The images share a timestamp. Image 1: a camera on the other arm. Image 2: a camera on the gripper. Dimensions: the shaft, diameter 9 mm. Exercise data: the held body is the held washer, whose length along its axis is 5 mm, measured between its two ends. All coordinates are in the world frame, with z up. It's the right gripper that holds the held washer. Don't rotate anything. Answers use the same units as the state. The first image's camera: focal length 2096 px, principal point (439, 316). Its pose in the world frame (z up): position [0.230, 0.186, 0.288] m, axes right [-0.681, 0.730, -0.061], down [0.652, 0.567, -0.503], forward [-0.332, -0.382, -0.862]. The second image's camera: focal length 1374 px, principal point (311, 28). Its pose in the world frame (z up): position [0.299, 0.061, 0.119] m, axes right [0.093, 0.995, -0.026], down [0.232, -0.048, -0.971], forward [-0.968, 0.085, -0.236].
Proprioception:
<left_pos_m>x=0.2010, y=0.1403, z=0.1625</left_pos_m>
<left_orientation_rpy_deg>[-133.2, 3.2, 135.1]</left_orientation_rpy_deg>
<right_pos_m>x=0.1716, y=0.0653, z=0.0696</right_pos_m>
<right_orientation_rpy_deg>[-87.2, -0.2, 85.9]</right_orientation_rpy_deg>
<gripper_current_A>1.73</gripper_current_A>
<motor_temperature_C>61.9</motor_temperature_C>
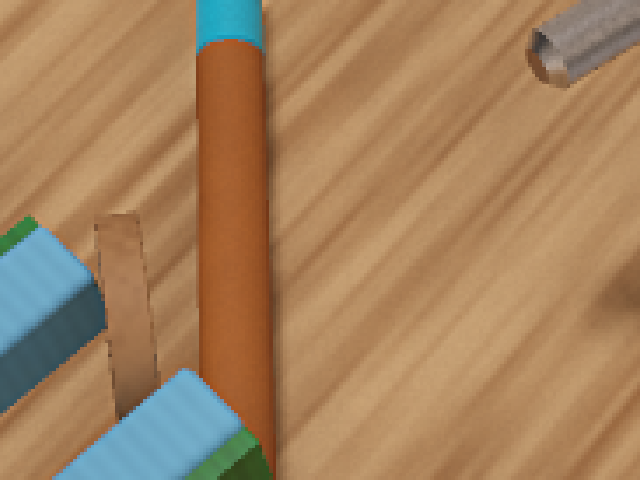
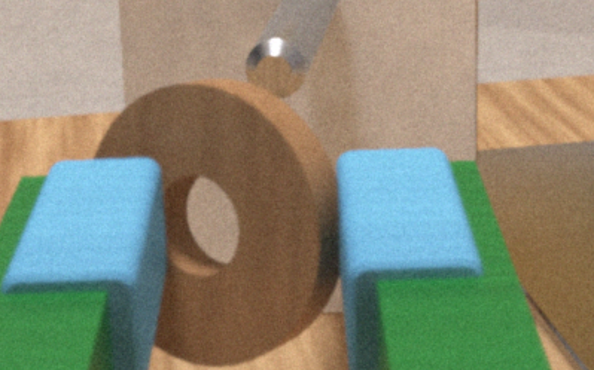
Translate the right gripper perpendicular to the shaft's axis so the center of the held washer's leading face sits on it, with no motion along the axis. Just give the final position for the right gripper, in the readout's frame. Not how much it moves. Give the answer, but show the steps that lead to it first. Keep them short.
Now at x=0.1716, y=0.0653, z=0.0696
Move by x=-0.0009, y=-0.0041, z=-0.0024
x: 0.1716 - 0.0009 = 0.1707
y: 0.0653 - 0.0041 = 0.0612
z: 0.0696 - 0.0024 = 0.0672
Final answer: x=0.1707, y=0.0612, z=0.0672

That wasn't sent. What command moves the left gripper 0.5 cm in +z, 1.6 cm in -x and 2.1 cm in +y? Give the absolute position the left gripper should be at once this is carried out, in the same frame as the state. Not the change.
x=0.1850, y=0.1613, z=0.1675
